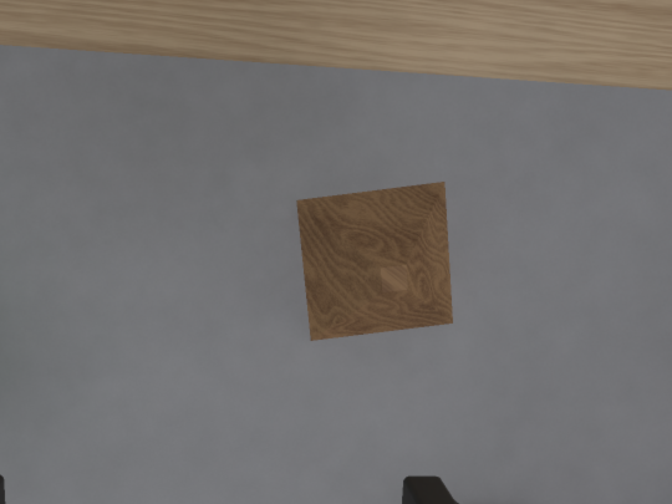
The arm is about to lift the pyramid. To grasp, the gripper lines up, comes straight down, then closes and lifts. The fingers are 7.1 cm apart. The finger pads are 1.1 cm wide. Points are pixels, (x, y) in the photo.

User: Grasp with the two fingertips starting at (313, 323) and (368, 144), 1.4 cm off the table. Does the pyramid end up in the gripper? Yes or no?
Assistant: No
